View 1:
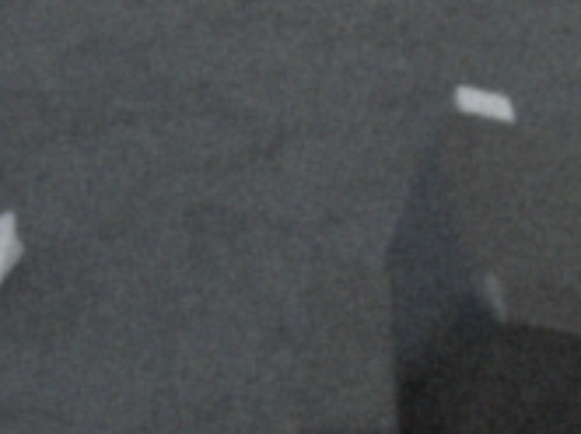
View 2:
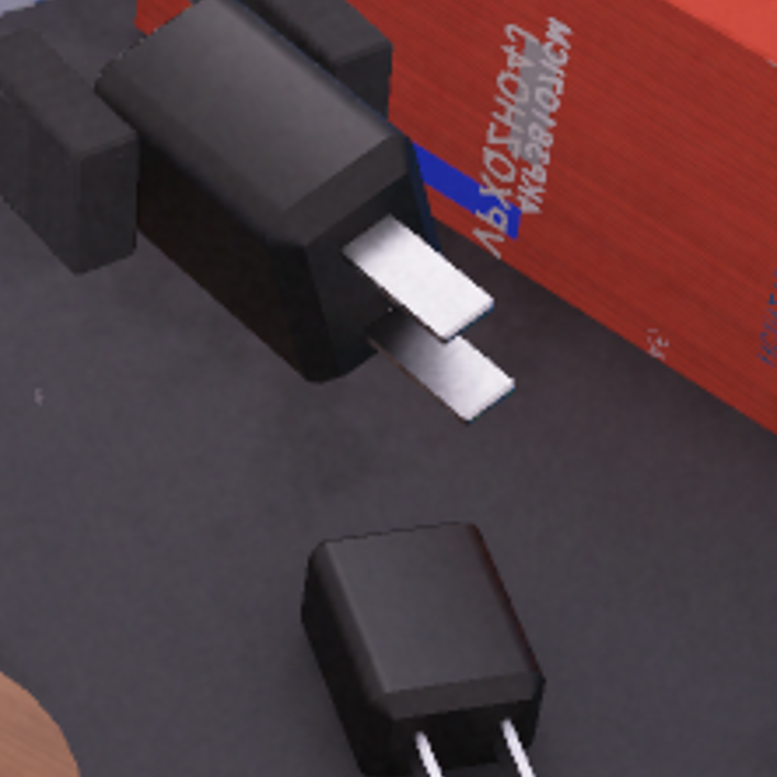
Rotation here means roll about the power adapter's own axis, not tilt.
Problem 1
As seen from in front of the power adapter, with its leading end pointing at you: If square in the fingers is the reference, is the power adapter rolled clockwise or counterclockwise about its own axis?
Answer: Counterclockwise

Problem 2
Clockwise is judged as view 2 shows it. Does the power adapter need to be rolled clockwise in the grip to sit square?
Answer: Yes

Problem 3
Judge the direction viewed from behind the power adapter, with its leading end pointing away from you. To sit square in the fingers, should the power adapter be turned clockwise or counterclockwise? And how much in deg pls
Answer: Counterclockwise, 16.7°
